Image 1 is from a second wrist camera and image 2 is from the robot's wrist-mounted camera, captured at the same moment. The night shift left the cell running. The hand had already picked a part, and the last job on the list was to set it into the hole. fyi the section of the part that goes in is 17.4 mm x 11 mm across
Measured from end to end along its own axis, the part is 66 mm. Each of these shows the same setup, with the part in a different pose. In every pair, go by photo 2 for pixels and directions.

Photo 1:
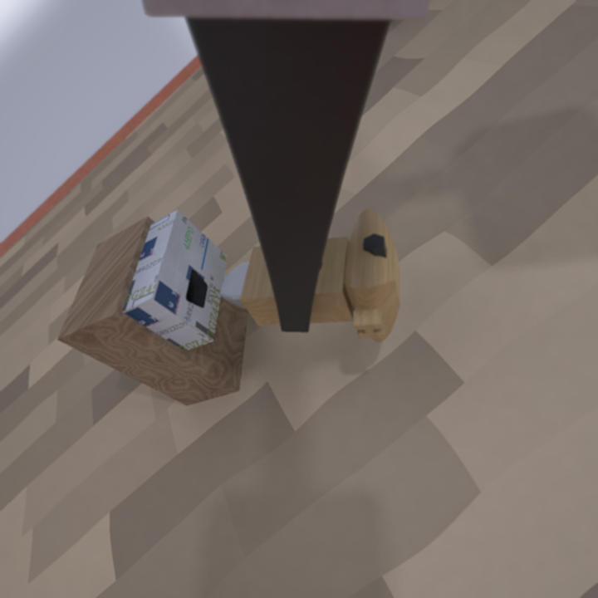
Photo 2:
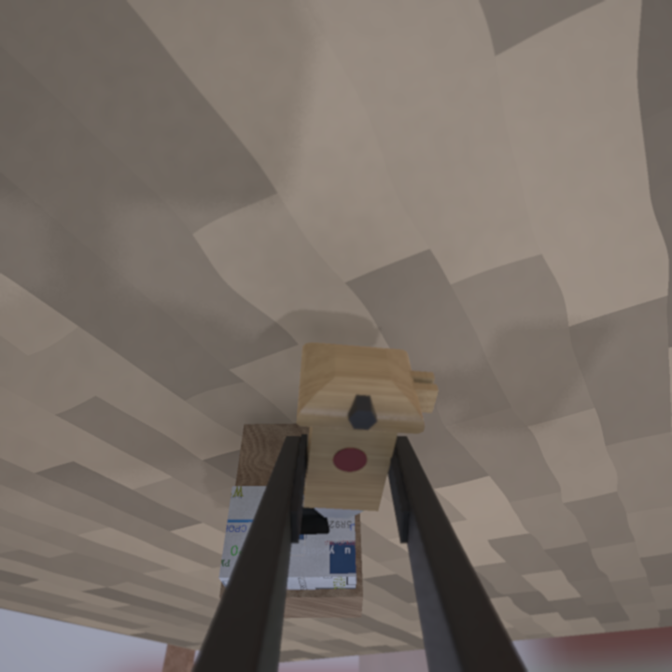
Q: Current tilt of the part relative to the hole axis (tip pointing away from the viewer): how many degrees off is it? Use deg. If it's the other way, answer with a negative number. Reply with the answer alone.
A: -14

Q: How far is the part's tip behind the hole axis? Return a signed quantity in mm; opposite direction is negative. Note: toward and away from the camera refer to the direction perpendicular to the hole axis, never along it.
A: -6.4
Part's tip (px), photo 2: (336, 510)
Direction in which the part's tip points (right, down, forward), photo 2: [-0.11, 0.83, 0.55]

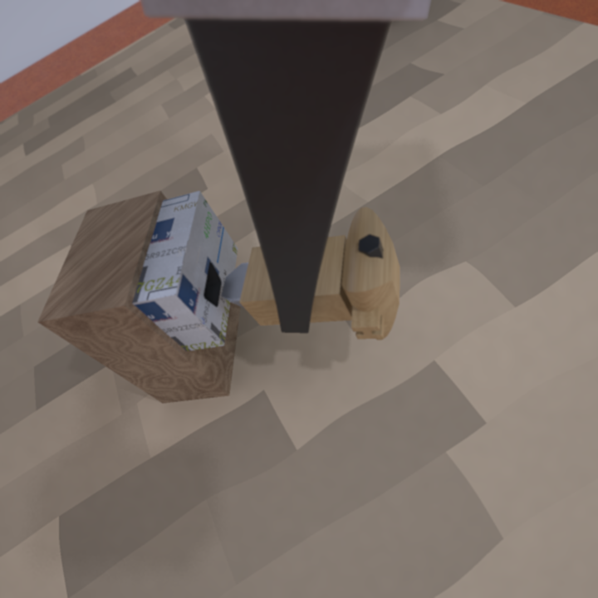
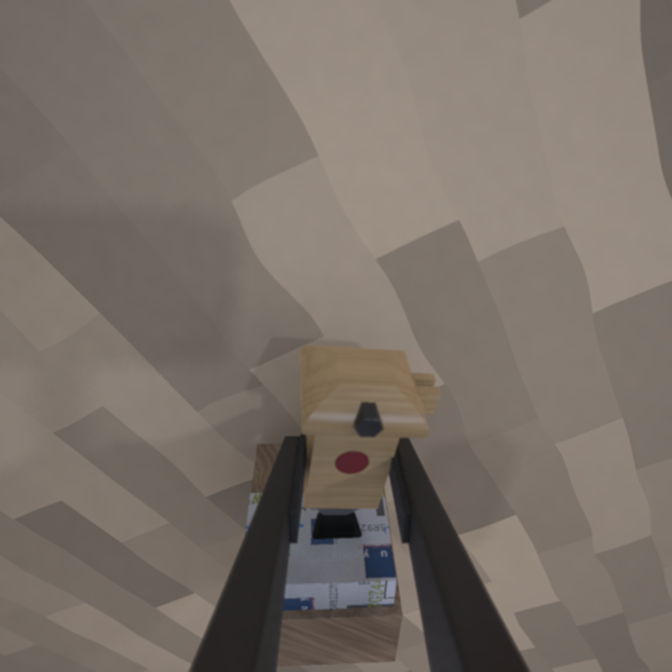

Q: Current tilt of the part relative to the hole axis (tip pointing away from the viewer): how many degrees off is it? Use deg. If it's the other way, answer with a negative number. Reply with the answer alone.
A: 2

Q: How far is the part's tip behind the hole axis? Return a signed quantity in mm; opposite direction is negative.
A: 4.3
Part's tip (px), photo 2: (334, 507)
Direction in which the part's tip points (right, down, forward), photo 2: [-0.13, 0.80, 0.59]

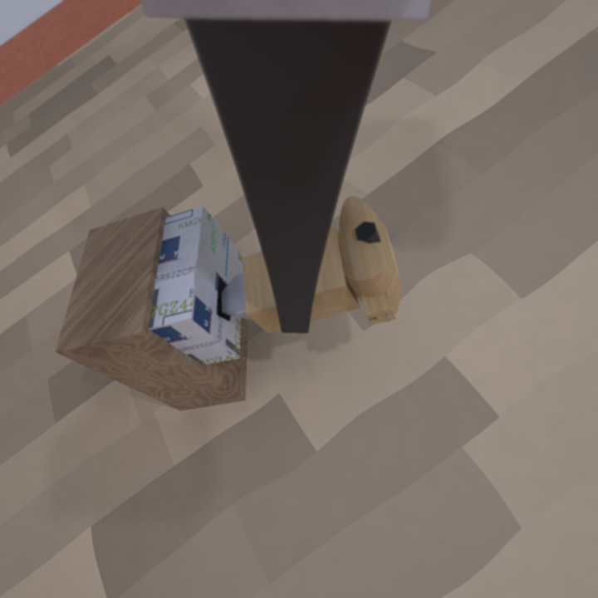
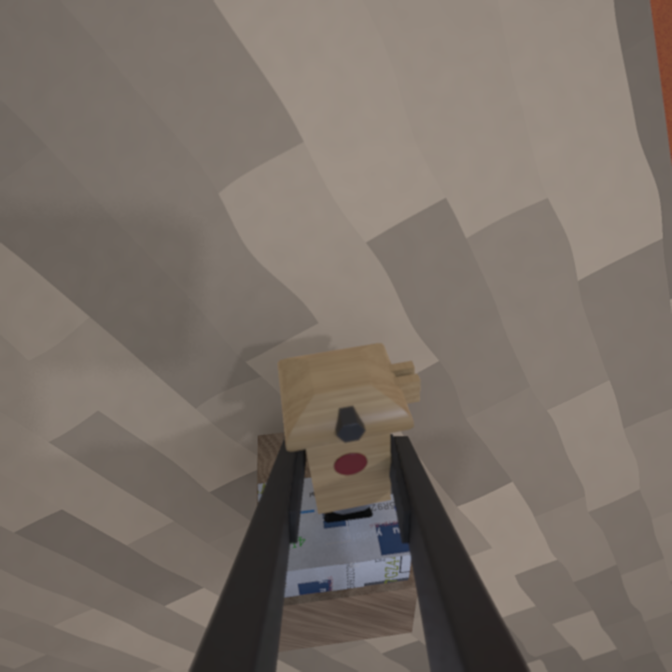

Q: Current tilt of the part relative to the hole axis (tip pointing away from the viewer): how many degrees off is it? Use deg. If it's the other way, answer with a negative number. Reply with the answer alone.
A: 2

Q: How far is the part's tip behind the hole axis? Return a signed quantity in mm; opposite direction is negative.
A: 0.1
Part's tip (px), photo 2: (351, 504)
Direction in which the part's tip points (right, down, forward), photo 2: [0.08, 0.77, 0.63]

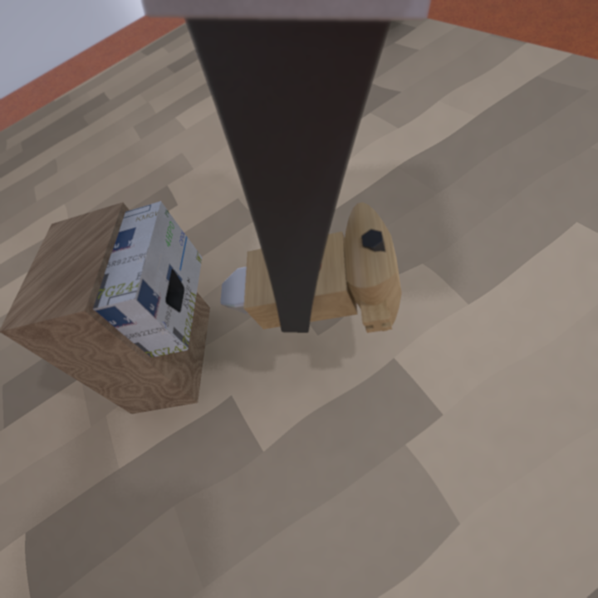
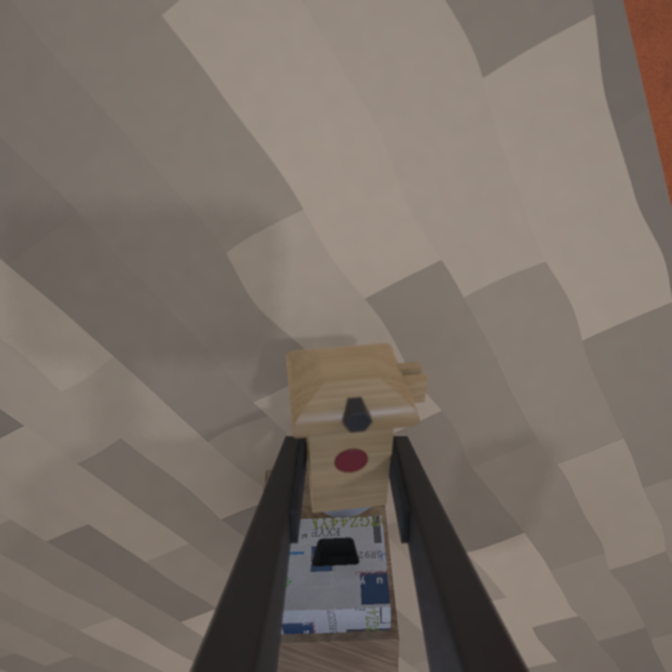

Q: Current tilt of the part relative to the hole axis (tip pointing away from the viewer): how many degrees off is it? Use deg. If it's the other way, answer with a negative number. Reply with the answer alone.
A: 1

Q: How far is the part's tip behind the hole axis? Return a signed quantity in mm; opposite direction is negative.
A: 3.3
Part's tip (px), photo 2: (345, 509)
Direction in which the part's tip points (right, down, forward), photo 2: [0.00, 0.82, 0.57]
